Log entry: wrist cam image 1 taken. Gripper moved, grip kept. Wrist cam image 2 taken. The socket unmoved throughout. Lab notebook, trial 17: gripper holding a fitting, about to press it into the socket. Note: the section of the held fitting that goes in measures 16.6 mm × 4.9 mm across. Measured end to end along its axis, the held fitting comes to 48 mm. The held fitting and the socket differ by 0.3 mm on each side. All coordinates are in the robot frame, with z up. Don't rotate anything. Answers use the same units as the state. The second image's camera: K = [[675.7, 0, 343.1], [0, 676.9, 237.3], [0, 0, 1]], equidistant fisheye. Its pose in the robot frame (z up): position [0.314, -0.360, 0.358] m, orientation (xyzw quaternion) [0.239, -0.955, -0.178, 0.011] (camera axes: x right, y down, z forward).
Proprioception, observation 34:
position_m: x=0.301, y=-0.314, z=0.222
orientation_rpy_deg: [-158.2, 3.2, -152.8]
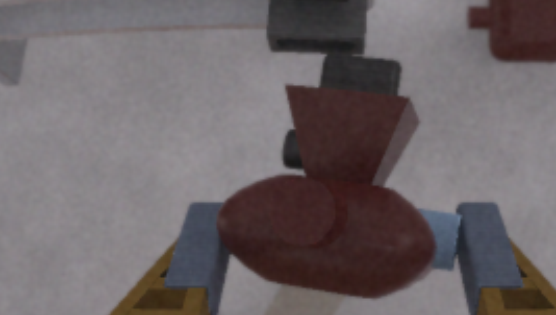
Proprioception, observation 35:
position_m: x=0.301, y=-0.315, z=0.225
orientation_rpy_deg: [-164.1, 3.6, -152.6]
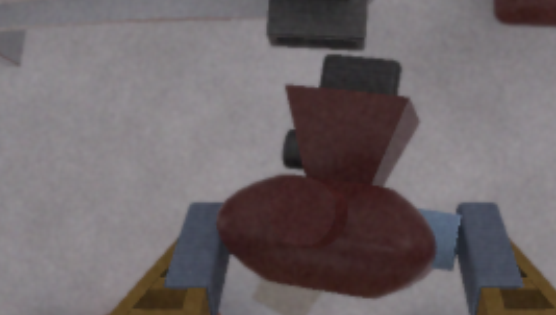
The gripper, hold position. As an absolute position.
x=0.301, y=-0.315, z=0.225
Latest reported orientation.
[-164.1, 3.6, -152.6]
